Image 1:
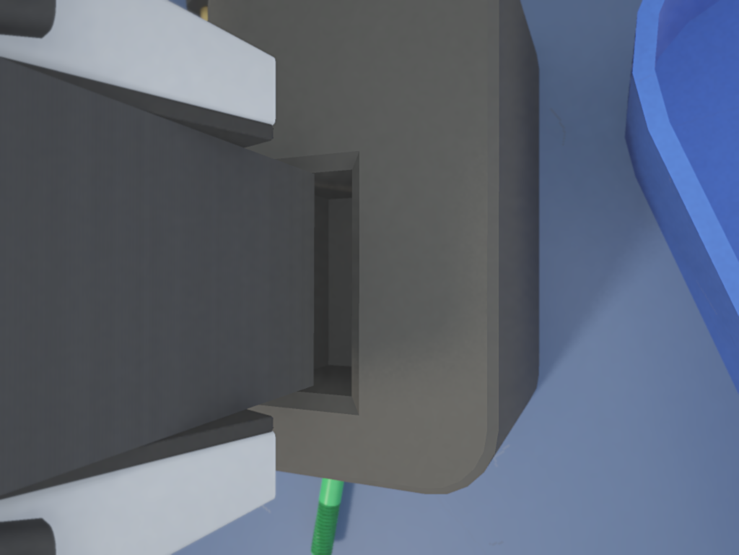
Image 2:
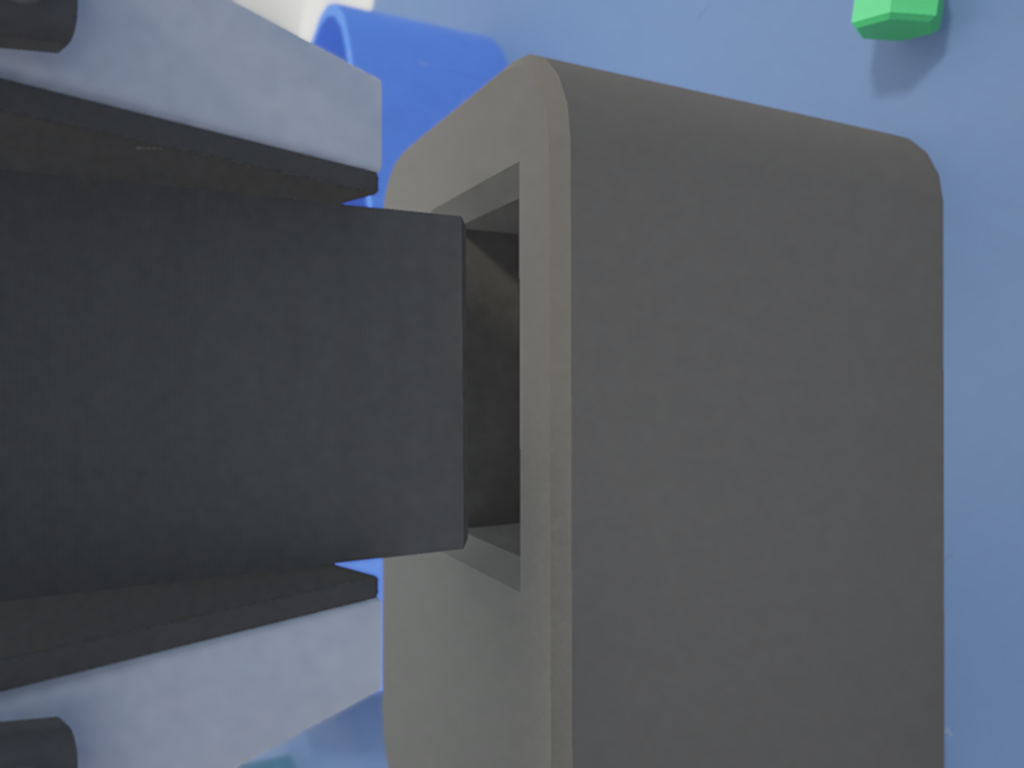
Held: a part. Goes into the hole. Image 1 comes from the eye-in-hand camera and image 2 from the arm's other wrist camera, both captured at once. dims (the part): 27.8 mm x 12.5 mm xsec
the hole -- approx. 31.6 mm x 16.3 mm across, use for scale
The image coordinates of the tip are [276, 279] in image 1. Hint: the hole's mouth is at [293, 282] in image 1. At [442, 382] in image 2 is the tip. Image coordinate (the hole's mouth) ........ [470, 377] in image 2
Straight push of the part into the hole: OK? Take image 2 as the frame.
Yes. It's lined up and straight, so push it straight in.
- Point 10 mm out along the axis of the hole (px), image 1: [252, 283]
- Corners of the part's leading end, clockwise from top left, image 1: [242, 185], [312, 180], [311, 378], [242, 373]
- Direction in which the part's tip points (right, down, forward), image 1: [0.39, 0.01, 0.92]
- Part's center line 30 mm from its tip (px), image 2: [60, 385]
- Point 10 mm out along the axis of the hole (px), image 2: [366, 377]
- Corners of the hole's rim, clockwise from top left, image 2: [437, 226], [508, 190], [509, 563], [438, 531]
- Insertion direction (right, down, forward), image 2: [0.89, 0.00, 0.46]
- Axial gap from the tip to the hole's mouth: 3 mm
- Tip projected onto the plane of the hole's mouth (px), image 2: [474, 382]
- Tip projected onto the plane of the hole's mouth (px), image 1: [288, 279]
